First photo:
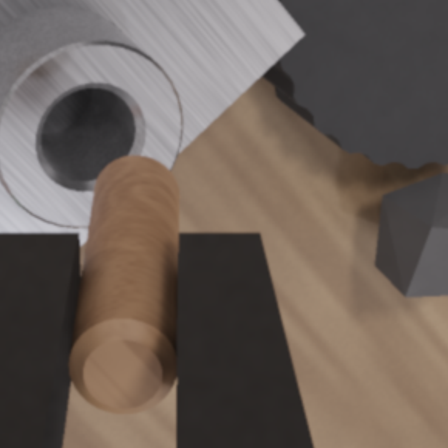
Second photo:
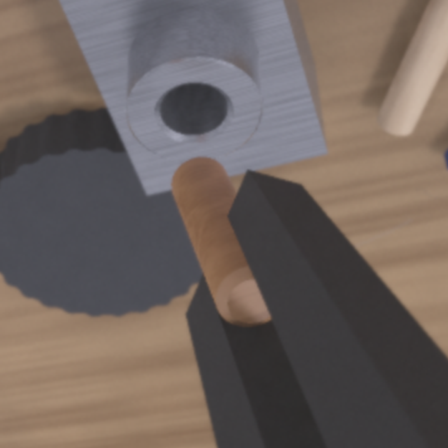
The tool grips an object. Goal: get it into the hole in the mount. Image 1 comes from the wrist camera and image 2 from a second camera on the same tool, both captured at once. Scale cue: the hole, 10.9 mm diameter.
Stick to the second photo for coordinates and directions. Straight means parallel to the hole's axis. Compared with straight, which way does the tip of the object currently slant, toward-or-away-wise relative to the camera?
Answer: Away from the camera
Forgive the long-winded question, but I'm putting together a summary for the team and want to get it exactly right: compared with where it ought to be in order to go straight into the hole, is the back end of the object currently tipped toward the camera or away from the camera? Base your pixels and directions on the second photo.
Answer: Toward
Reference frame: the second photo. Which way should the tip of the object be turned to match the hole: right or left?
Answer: Right
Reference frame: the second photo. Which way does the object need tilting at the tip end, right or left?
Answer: Right
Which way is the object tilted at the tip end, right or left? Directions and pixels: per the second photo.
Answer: Left
